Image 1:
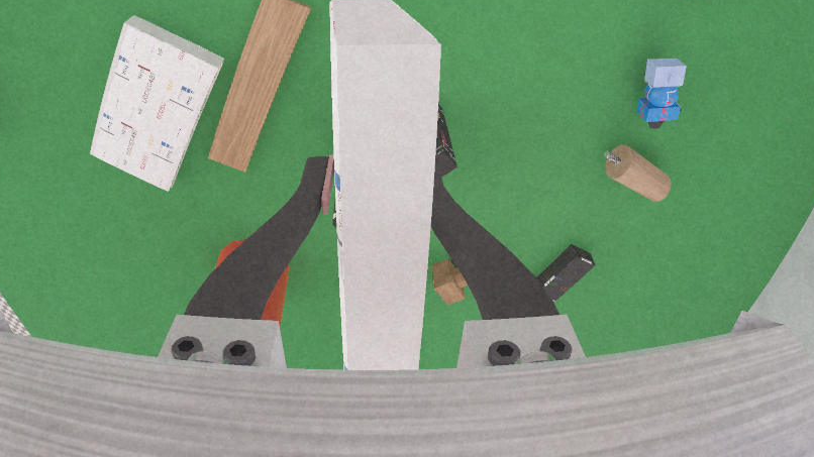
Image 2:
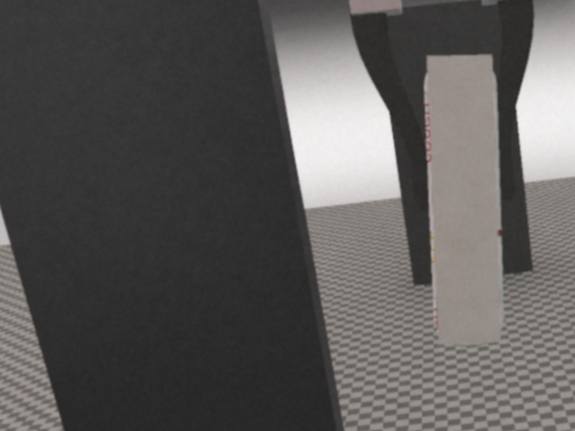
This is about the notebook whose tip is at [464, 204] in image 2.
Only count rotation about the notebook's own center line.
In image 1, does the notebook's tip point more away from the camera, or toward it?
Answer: Away
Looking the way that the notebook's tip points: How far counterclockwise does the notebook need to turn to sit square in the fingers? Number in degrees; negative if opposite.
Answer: -5
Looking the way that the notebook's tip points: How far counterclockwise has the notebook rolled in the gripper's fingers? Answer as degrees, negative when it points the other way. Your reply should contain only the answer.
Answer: +5
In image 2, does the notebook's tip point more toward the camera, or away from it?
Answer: Toward
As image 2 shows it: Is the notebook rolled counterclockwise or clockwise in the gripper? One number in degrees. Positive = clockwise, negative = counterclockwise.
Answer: +5
